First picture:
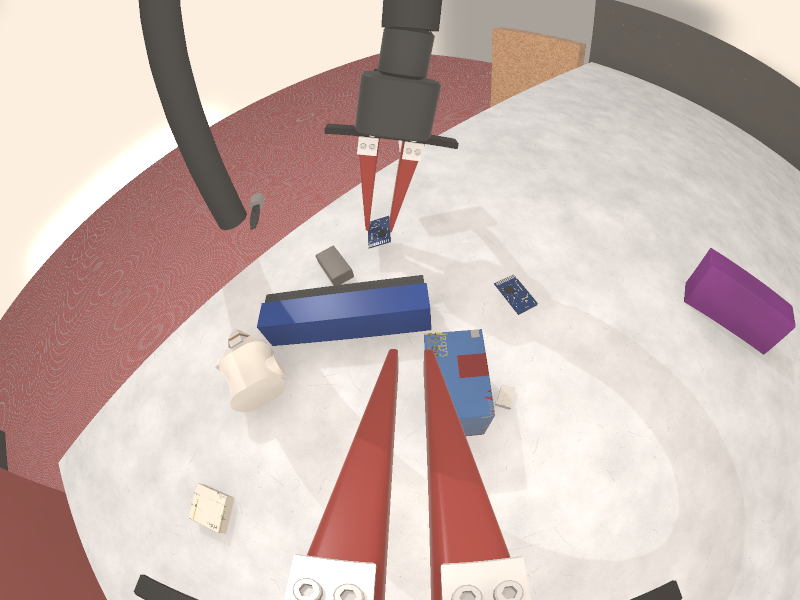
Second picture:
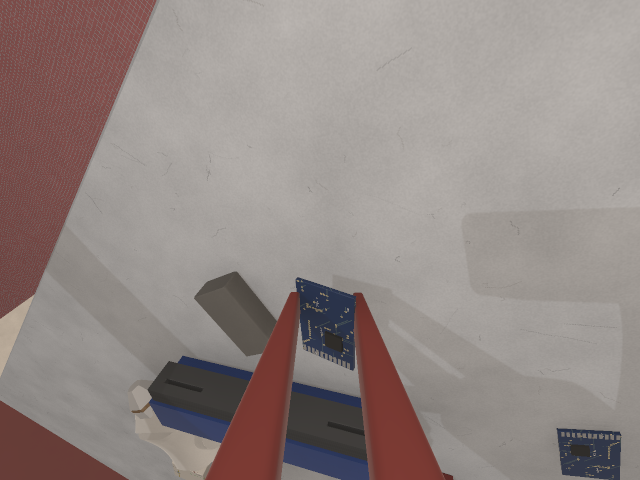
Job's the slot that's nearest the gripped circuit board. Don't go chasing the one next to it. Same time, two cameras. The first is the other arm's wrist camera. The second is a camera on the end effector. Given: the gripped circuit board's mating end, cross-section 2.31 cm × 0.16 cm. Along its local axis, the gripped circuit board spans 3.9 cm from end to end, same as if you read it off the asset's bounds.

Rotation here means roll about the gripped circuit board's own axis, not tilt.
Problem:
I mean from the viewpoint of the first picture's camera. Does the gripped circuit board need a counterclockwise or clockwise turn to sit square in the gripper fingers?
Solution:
Clockwise
